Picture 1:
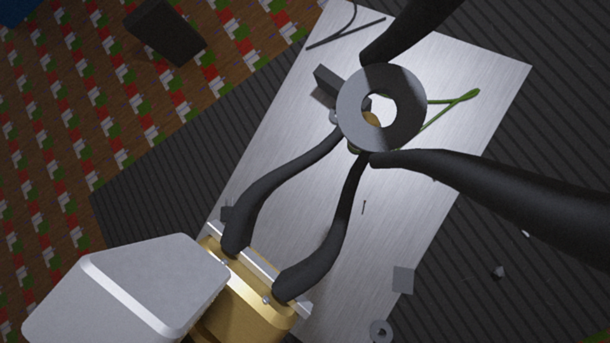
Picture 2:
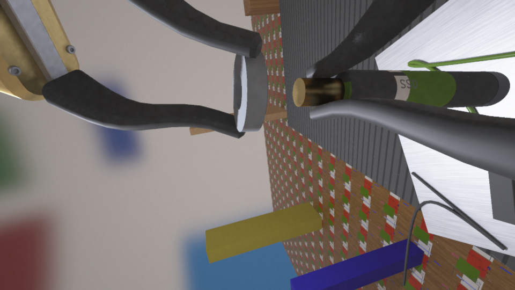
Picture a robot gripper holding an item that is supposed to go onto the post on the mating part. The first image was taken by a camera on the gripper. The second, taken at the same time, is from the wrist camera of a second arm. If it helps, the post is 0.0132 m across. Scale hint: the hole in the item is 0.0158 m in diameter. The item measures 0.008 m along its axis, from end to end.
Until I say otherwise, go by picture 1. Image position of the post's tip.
(366, 124)

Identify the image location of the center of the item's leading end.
(377, 111)

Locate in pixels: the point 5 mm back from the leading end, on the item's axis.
(379, 109)

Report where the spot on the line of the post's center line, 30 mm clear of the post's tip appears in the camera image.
(372, 111)

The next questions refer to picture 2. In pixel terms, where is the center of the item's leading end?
(256, 92)

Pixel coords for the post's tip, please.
(298, 92)

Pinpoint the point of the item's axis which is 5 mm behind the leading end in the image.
(245, 92)

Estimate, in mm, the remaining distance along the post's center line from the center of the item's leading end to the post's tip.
20 mm

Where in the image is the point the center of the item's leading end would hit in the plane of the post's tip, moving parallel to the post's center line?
(294, 91)

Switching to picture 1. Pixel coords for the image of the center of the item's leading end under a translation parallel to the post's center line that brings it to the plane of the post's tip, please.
(373, 119)

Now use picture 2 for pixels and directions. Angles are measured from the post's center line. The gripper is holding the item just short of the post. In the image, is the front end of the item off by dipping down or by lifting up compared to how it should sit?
down

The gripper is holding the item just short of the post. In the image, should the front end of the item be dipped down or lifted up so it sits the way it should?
up

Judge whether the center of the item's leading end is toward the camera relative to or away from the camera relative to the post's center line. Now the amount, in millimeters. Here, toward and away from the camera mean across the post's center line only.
Away, 4 mm

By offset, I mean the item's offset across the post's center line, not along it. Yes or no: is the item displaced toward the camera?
No

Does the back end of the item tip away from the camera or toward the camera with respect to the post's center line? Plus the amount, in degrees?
0°

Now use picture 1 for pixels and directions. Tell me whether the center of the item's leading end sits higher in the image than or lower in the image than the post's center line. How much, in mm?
Higher, 2 mm

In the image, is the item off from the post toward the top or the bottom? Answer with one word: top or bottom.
top
